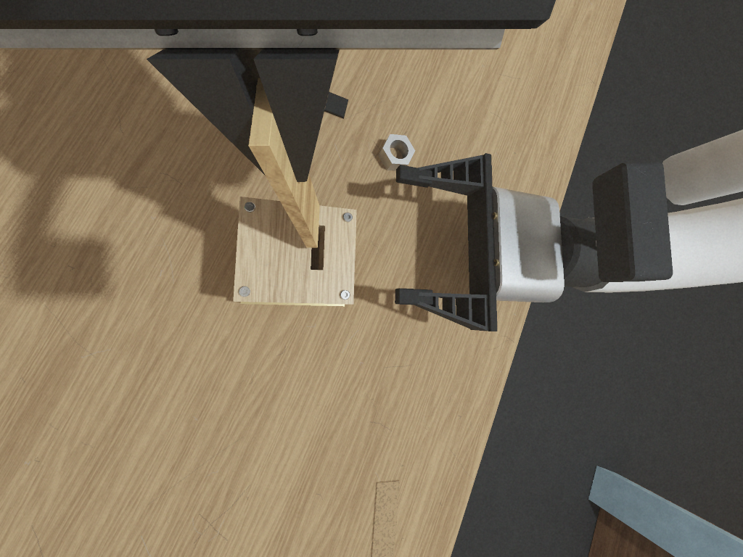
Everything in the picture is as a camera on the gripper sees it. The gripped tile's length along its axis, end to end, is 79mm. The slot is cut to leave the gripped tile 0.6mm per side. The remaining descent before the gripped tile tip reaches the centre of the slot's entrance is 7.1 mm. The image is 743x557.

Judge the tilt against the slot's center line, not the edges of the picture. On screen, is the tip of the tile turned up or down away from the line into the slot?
down
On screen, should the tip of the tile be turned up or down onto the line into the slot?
up
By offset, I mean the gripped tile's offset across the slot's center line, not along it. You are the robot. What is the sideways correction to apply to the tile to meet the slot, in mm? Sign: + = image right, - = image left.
+3.3 mm
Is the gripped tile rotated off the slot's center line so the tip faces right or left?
Right
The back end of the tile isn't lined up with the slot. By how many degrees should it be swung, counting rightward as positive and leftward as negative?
+15°
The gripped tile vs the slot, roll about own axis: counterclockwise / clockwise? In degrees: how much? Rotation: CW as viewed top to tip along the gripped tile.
0°
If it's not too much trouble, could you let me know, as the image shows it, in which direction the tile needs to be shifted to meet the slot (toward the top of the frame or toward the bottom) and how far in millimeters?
Toward the bottom of the frame, 10.4 mm
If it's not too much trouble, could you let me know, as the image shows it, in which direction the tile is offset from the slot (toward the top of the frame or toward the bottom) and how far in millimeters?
Toward the top of the frame, 10.4 mm
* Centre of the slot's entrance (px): (317, 247)
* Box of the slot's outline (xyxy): [310, 224, 325, 270]
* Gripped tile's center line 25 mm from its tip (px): (303, 203)
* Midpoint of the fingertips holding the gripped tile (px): (290, 178)
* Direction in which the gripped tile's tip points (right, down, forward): [0.00, 0.27, 0.96]
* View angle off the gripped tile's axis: 28°
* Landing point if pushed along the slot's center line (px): (312, 229)
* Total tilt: 20°
